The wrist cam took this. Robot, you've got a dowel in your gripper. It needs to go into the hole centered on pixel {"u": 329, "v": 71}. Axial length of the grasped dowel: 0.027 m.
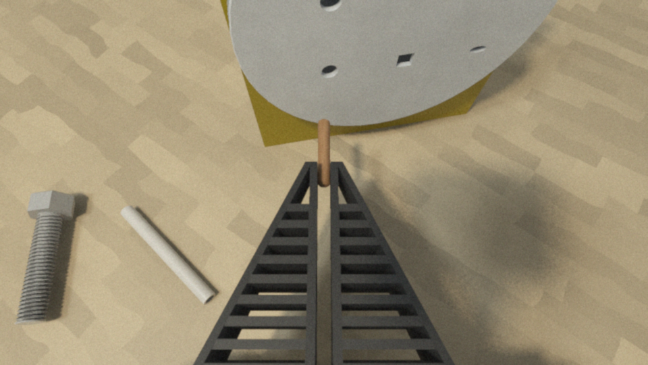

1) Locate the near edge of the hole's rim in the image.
(328, 66)

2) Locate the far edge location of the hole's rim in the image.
(330, 76)

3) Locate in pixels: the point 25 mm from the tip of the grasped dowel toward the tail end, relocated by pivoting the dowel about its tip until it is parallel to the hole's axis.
(337, 180)

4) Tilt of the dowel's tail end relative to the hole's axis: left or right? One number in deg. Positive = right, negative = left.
-10.7

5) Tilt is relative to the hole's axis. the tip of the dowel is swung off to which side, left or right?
right

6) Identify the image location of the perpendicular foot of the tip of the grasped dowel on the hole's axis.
(337, 103)

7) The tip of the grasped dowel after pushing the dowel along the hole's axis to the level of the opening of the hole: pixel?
(316, 90)

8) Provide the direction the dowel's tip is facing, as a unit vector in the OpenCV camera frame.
[0.00, -0.90, 0.43]

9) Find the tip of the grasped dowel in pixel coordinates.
(323, 121)

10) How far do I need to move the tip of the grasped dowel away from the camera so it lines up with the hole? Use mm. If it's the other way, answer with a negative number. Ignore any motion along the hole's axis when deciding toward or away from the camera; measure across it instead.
-8.4

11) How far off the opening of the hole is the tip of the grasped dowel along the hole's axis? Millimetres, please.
14.6 mm

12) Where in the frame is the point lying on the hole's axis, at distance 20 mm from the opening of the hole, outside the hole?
(341, 116)

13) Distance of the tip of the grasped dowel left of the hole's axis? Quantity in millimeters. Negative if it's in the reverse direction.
6.3

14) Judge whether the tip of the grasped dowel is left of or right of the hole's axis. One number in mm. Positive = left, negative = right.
6.3

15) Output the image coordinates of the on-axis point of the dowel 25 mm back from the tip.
(323, 181)
